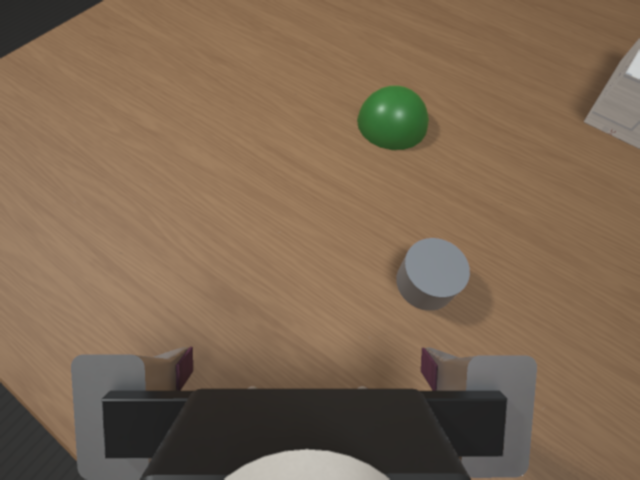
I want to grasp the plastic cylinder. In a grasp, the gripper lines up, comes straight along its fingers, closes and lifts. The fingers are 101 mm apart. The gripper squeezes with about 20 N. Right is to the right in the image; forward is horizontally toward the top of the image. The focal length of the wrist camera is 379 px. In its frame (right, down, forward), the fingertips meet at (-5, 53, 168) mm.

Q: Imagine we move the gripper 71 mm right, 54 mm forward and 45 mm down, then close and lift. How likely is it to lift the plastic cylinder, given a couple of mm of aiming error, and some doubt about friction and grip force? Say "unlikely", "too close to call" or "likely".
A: too close to call

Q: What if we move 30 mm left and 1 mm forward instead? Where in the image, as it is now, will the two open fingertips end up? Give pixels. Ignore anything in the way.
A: (124, 356) and (353, 357)

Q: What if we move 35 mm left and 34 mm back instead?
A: (91, 447) and (346, 446)

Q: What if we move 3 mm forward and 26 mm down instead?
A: (207, 363) and (406, 363)

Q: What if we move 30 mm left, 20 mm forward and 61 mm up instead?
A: (57, 258) and (370, 260)
